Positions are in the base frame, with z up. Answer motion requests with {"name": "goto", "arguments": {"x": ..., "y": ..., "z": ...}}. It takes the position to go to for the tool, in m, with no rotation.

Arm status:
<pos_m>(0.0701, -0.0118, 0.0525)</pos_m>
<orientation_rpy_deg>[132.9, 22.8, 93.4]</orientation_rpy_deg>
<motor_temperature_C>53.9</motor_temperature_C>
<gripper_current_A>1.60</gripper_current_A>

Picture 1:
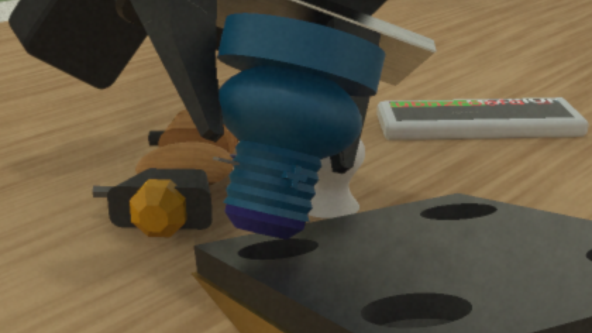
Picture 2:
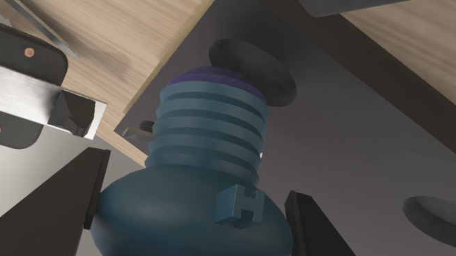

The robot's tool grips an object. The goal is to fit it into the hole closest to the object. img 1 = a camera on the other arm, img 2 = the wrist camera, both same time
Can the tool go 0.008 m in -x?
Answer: {"name": "goto", "arguments": {"x": 0.0621, "y": -0.0118, "z": 0.0525}}
